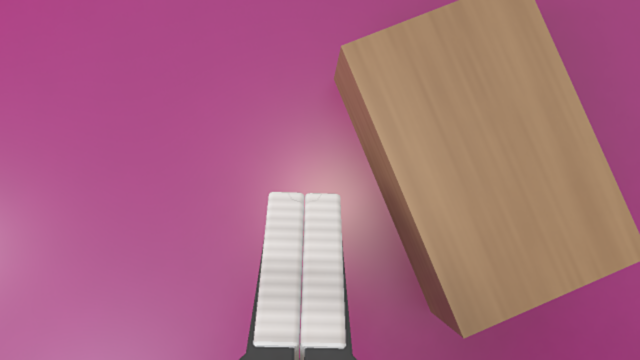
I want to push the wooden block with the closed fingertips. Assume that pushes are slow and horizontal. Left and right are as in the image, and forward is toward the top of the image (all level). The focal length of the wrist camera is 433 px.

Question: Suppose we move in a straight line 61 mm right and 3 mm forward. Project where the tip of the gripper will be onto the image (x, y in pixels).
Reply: [513, 206]

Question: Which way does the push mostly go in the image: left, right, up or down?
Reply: right

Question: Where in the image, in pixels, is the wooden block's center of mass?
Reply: [473, 157]

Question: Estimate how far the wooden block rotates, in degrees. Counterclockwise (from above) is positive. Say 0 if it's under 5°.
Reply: 35
